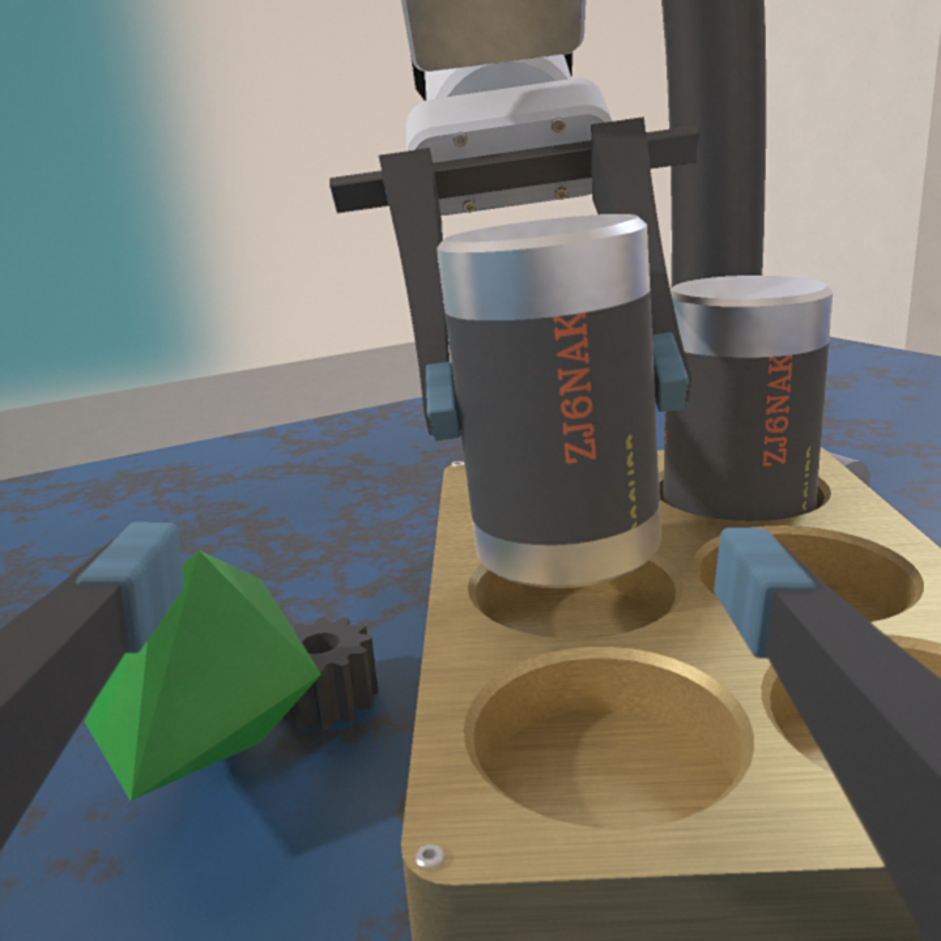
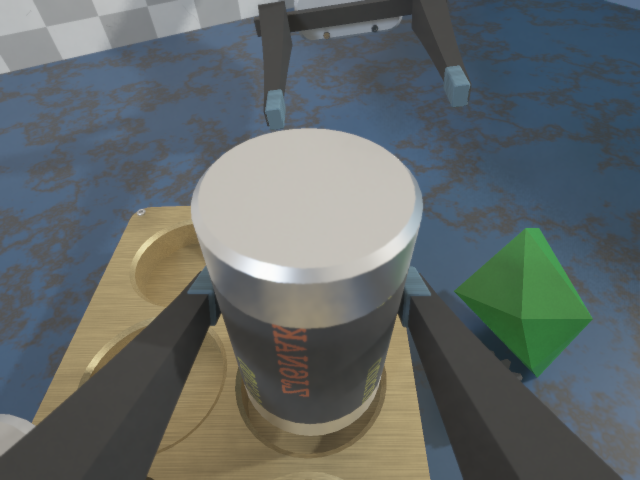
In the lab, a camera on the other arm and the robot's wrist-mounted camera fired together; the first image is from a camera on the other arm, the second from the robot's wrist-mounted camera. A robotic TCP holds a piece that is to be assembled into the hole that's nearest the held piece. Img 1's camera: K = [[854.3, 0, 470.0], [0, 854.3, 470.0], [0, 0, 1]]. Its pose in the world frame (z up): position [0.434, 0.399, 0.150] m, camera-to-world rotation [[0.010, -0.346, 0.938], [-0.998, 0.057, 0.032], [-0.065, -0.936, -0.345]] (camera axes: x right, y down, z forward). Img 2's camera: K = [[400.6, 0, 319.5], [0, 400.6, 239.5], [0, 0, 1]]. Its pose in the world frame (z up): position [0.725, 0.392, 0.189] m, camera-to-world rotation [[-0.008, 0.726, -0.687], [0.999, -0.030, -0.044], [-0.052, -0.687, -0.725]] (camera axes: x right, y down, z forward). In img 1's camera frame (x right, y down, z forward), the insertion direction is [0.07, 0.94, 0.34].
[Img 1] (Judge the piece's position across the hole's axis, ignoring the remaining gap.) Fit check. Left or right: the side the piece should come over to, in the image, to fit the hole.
Right
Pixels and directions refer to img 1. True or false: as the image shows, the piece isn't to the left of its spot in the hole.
False
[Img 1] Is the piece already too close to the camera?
No
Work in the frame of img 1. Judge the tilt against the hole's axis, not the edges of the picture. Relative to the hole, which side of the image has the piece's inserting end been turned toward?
Right
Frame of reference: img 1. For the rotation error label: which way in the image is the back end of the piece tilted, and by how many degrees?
Left, 3°
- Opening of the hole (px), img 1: (573, 581)
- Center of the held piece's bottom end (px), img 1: (567, 547)
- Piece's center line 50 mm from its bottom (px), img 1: (552, 376)
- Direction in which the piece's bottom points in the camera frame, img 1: [0.12, 0.93, 0.34]
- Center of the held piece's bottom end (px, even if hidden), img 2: (312, 365)
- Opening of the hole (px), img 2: (310, 375)
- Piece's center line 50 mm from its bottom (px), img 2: (310, 287)
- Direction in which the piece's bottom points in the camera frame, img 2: [0.00, 0.69, 0.73]
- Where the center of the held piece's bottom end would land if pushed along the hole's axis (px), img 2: (313, 377)
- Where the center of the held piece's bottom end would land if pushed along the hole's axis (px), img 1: (568, 580)
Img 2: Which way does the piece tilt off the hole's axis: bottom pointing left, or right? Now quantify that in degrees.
Left, 3 degrees
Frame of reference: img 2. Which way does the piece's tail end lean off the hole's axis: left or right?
Right
